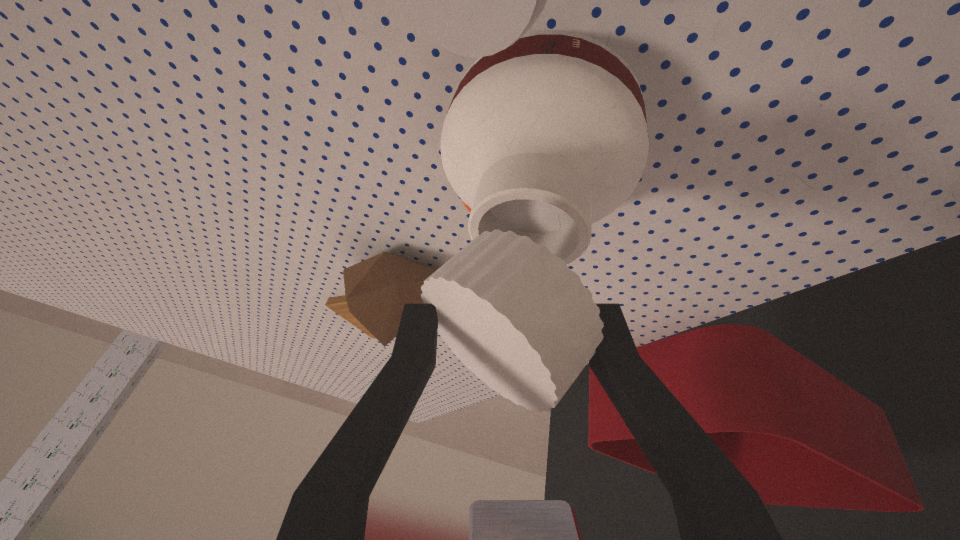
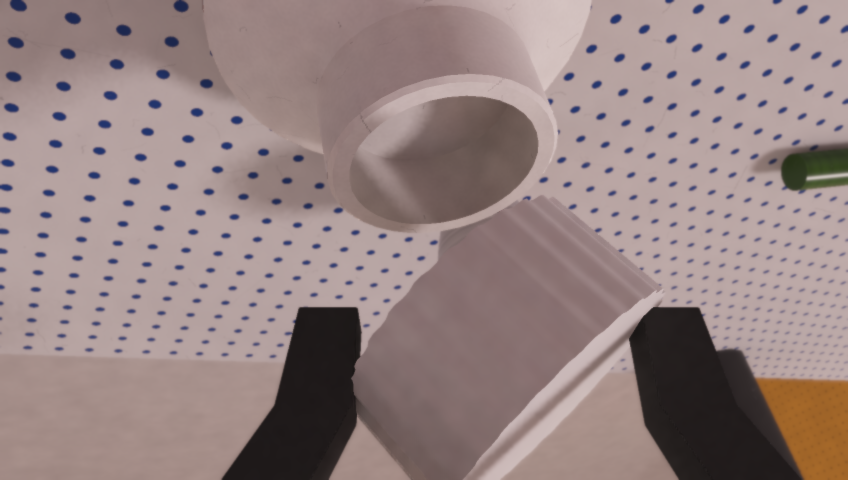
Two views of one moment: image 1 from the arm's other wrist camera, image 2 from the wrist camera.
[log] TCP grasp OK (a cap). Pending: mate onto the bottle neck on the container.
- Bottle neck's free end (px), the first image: (527, 236)
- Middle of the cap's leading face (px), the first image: (529, 296)
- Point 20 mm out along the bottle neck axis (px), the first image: (520, 280)
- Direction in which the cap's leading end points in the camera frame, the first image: [0.66, -0.59, 0.46]
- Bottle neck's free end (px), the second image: (445, 166)
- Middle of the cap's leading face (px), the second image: (460, 309)
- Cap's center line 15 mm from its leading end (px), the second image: (522, 370)
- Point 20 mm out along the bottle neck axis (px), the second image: (468, 253)
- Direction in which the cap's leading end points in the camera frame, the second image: [-0.66, -0.64, 0.39]
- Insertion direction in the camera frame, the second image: [-0.19, -0.81, 0.55]
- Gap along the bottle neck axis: 28.4 mm
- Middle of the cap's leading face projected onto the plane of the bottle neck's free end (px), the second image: (428, 183)
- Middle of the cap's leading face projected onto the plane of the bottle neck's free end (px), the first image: (537, 229)
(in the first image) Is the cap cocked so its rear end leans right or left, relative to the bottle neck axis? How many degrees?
30° left
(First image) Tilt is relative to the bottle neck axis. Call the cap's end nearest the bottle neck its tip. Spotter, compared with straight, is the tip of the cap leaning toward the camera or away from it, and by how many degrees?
Away from the camera, 4°
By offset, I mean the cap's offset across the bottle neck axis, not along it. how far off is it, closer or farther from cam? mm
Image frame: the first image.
closer, 4.2 mm
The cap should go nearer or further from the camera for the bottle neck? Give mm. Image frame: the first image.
Further, 4.2 mm.
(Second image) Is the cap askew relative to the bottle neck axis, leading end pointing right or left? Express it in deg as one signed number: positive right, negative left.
-30
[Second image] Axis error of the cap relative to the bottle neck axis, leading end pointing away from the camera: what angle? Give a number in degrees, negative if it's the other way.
-8
